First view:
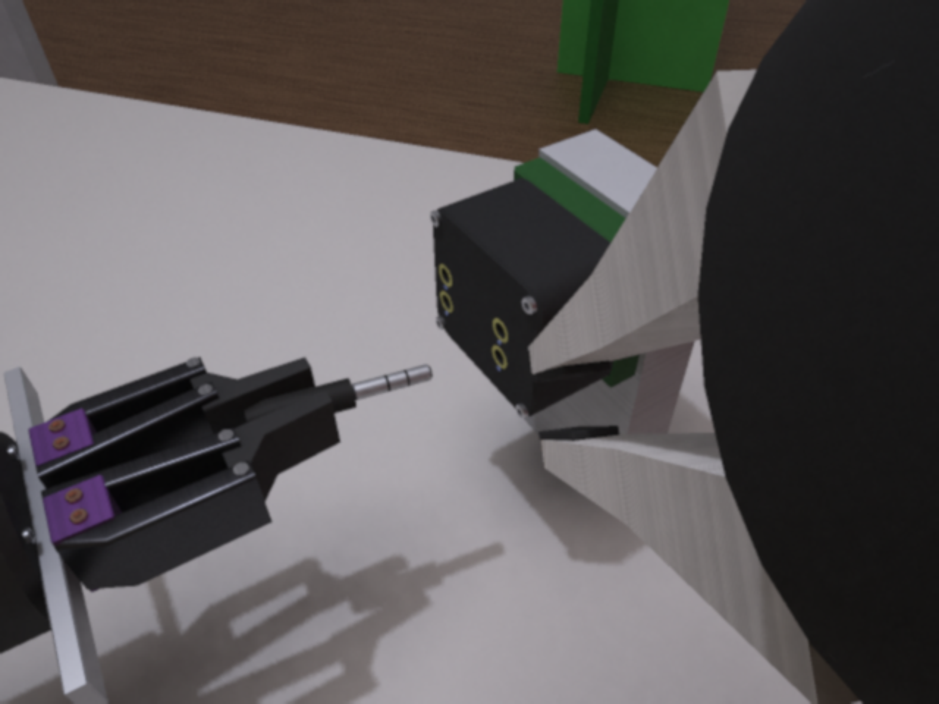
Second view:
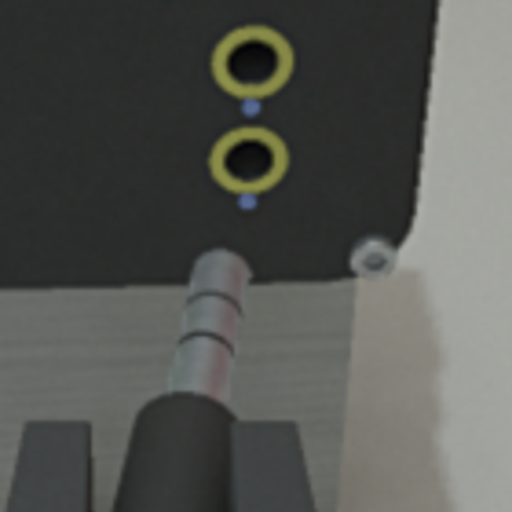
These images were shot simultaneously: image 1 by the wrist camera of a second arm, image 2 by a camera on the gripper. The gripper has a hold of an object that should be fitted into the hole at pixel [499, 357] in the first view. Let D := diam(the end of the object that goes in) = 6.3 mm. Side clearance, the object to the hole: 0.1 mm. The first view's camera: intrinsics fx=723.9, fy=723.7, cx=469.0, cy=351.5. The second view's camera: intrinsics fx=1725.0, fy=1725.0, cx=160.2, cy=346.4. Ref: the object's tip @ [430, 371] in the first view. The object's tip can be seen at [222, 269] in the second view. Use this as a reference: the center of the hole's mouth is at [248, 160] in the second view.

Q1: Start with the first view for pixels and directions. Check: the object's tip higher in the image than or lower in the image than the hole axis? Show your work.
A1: Tip at [430, 371], hole at [499, 357]
Gap along the axis ≈ 27.5 mm
Pushed straight in, it lands at [491, 343]
Its miss has a component of 15.9 px up in the image
Scale that way ≈ 2.6 px/mm
Offset = 15.9 / 2.6 = 6.1 mm
Final answer: Higher

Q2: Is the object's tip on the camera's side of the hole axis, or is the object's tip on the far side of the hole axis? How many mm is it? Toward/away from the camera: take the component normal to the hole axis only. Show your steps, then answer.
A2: The first view: tip at [430, 371], hole at [499, 357]
The second view: tip at [222, 269], hole at [248, 160]
Let g be the gap along the axis, d the offset away from the first view's camera, and s the offset downward in the first view
s ≈ -6.1 mm
In the first view it looks 25.4 mm out along the axis: 0.91 g + 0.41 d = 25.4
In the second view it looks -4.8 mm across the axis (right is positive): -0.75 d + 0.66 s = -4.8
Solving: g = 27.4 mm, d = 1.0 mm
Final answer: 1.0 mm to the far side

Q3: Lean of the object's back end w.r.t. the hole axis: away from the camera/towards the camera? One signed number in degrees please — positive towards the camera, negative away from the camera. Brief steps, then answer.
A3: If it were straight, the object would be seen about 71° from end-on
It's seen about 76° from end-on
Its back end leans 76 - 71 = 5° away from the camera, so its tip points towards the camera
Final answer: -5

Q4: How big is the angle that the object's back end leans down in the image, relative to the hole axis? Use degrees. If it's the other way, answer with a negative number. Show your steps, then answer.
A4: Tip at [430, 371]
50 mm back along its center line: [296, 407]
If it were straight, that would be at [306, 429]
The difference has a component of 24.2 px up in the image
At about 2.87 px/mm, that's 24.2 / 2.87 = 8.4 mm
Its back end leans asin(8.4 / 50) = 10° that way, so its tip points down in the image
Final answer: -10
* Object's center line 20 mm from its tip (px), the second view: [200, 375]
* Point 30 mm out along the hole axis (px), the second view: [270, 304]
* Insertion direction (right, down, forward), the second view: [-0.04, -0.62, 0.78]
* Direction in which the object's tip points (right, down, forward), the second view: [0.14, -0.58, 0.80]
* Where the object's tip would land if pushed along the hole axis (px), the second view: [207, 140]
